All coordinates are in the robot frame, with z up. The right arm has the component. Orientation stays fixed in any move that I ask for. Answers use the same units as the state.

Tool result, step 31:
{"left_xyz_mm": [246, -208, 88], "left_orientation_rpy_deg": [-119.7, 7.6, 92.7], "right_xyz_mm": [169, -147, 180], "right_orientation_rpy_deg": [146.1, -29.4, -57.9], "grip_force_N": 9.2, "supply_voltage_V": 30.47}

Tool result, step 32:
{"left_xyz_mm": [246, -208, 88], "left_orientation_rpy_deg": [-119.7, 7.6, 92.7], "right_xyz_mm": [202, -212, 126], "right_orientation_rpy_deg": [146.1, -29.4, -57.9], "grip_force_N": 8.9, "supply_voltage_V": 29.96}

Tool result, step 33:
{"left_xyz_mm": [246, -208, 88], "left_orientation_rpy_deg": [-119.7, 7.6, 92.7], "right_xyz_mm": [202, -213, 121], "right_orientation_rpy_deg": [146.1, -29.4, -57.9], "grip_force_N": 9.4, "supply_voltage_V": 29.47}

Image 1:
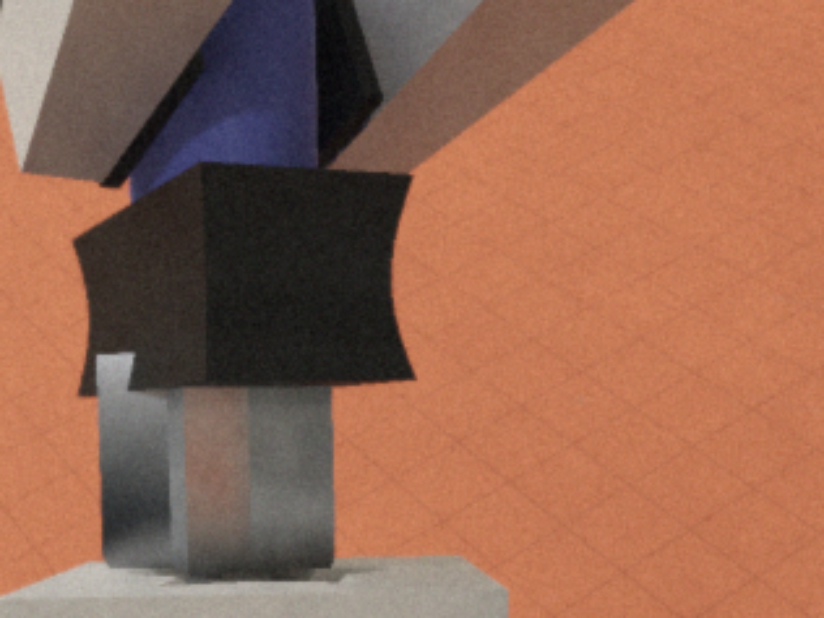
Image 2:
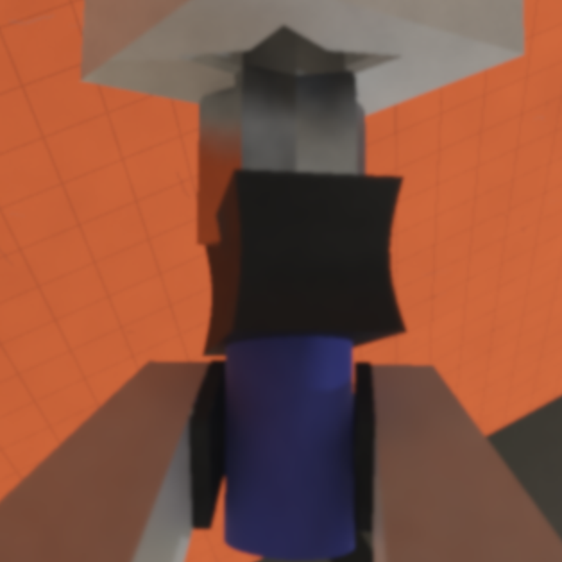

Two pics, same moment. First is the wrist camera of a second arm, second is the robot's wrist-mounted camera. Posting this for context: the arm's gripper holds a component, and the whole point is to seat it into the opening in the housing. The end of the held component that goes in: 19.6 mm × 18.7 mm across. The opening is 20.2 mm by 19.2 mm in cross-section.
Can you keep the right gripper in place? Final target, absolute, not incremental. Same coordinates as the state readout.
[202, -213, 121]
